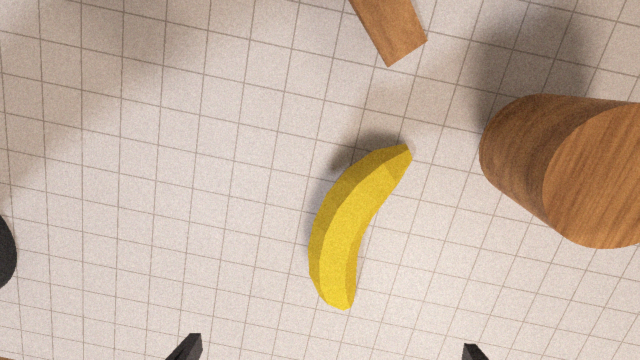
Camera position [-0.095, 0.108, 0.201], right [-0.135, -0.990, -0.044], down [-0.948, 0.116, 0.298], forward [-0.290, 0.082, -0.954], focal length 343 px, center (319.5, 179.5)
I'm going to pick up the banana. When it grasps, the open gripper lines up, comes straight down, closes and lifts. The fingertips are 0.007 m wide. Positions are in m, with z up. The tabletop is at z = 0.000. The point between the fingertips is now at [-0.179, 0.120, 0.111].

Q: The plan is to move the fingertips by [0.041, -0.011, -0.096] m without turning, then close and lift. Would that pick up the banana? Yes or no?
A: No

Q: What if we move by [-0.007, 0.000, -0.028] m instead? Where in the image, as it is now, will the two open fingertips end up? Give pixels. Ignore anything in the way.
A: [231, 303] and [438, 311]

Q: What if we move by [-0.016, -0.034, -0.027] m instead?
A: [315, 318] and [525, 325]

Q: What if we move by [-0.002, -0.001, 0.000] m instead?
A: [206, 345] and [466, 356]

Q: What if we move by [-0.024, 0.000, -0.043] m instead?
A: [248, 315] and [430, 321]
